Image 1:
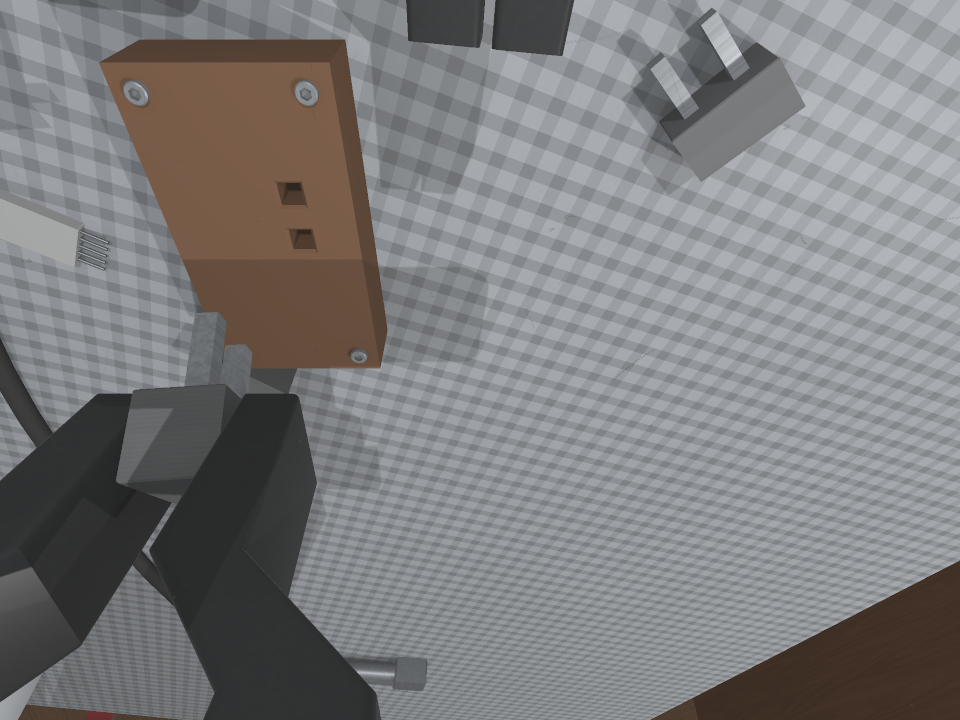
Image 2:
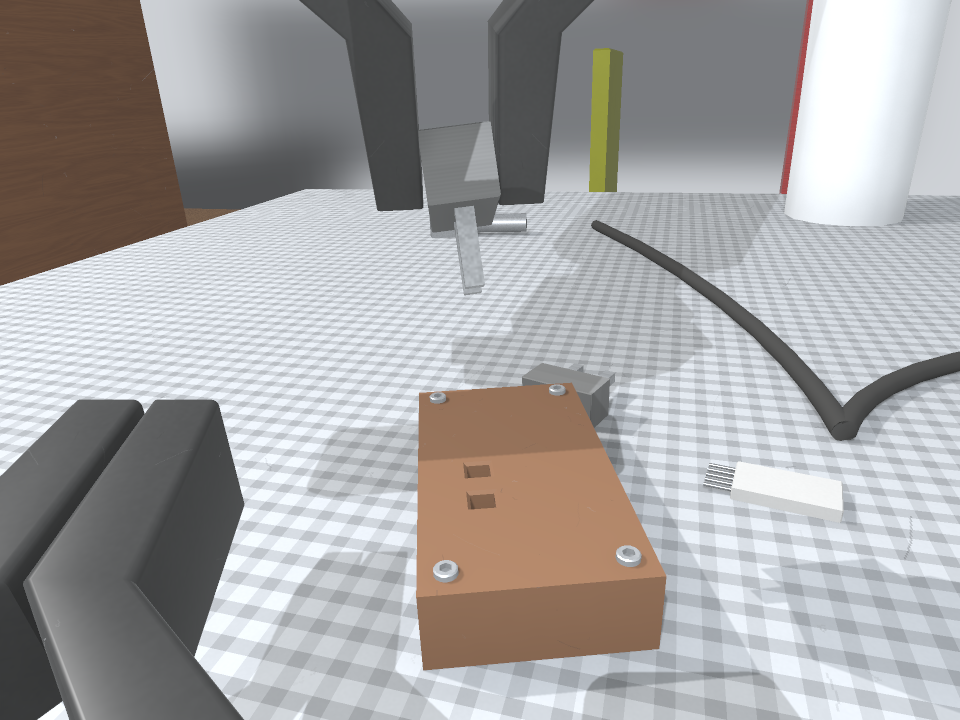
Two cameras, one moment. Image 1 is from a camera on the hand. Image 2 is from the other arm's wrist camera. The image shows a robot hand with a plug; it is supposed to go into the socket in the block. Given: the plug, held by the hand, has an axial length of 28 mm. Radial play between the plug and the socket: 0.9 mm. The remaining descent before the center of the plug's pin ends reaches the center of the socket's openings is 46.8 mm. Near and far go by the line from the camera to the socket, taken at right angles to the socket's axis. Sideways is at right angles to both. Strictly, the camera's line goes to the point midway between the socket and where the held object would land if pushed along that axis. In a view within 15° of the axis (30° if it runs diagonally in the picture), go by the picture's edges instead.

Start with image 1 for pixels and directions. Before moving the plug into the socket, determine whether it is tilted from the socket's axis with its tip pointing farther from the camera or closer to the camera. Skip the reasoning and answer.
Closer

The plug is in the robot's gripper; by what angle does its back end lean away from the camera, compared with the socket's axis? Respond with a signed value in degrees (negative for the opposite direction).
17

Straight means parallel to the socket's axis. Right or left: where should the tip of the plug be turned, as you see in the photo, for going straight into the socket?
right

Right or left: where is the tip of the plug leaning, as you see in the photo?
left

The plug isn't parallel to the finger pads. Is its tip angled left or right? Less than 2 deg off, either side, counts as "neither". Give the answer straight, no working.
Left
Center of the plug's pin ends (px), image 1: (225, 334)
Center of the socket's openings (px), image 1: (295, 218)
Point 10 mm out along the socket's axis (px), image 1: (285, 240)
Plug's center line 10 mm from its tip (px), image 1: (219, 387)
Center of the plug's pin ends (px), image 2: (473, 290)
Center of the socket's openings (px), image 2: (480, 483)
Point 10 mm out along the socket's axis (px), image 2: (479, 445)
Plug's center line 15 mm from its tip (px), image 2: (463, 214)
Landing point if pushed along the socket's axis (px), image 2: (481, 491)
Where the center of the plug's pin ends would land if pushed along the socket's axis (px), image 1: (292, 206)

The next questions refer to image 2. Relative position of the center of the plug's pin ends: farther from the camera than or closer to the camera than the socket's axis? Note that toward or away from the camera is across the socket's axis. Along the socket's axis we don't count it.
Closer

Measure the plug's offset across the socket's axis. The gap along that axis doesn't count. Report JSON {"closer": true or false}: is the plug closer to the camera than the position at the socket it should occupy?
{"closer": true}
